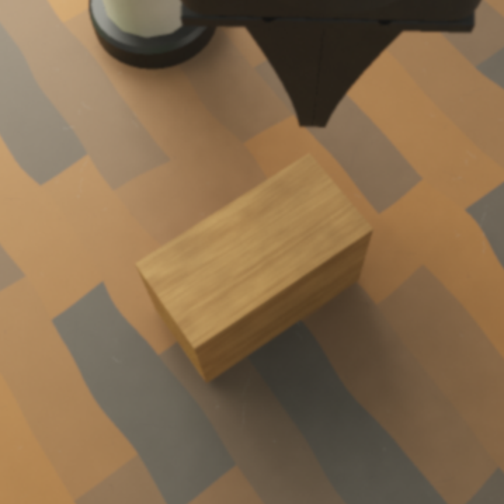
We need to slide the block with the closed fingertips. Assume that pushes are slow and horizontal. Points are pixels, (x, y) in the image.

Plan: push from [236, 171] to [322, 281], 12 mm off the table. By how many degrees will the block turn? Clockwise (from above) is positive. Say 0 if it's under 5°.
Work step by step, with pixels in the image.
In the image, it goes mostly down.
The center of mass is at [256, 272]. Projected to the push's height, it's at [257, 287].
The push's line passes right of the center of mass.
Pushing down, right of the center of mass, turns it clockwise.
Answer: 52
